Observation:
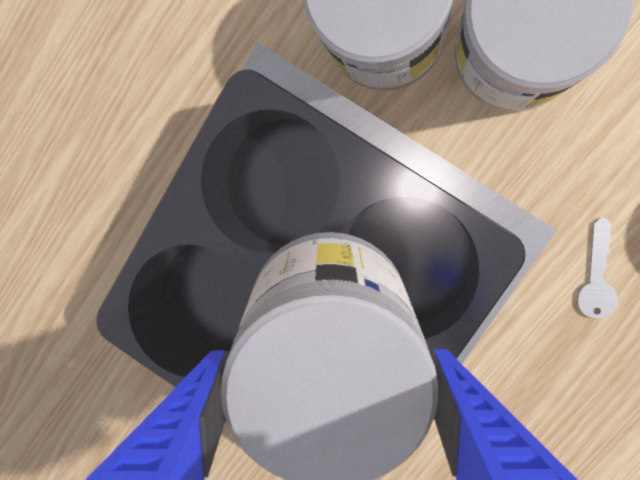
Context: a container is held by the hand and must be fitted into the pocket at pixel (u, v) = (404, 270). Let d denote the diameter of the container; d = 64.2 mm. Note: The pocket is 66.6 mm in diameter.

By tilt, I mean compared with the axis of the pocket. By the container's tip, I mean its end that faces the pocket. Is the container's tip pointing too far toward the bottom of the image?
No

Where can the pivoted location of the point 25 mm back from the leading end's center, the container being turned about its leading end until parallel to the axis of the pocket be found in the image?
[318, 318]

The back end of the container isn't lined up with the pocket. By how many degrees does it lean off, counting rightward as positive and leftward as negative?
+9°

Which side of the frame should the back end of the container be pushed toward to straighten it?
Left

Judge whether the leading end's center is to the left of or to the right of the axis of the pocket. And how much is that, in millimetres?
30.4 mm left

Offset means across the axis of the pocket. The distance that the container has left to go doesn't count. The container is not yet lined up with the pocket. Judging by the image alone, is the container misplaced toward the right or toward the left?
Toward the left

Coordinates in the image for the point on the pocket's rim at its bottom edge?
[403, 341]

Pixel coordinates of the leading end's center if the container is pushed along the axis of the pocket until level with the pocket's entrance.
[338, 293]

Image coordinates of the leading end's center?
[329, 305]

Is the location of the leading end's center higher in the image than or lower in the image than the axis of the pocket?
Lower

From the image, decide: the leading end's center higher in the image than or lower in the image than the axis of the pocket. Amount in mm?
11.8 mm lower

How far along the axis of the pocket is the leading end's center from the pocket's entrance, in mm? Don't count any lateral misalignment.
Can't tell exactly from nearly end-on: roughly 17 to 44 mm. A look from the side would help.

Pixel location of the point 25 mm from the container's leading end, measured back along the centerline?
[329, 330]

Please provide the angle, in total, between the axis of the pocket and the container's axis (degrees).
13
